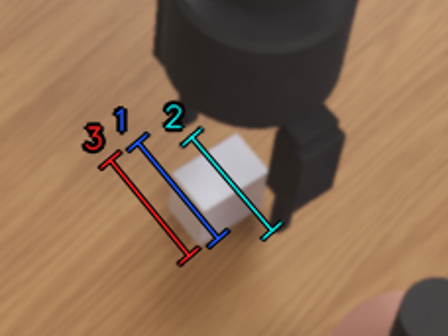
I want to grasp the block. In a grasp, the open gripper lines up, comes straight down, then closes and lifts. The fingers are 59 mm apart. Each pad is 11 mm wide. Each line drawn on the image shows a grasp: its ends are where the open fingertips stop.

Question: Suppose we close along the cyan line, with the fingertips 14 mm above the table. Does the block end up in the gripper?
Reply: Yes.
